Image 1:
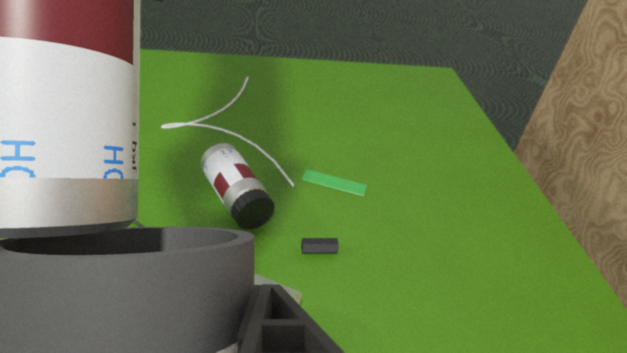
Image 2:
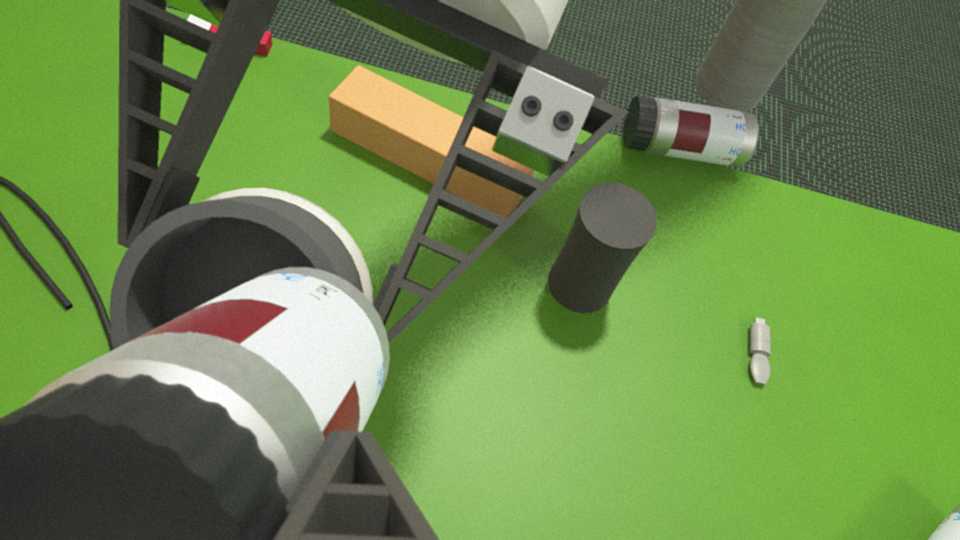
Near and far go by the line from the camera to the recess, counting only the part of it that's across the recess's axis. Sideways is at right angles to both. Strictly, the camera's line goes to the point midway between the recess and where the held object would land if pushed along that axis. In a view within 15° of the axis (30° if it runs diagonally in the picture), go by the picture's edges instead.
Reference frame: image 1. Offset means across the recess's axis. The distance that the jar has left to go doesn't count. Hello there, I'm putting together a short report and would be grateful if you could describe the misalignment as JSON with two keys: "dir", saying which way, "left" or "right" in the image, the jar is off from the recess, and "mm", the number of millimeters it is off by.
{"dir": "left", "mm": 16.6}
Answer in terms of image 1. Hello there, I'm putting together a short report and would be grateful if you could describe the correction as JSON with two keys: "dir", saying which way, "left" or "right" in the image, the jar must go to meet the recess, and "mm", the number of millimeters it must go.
{"dir": "right", "mm": 16.6}
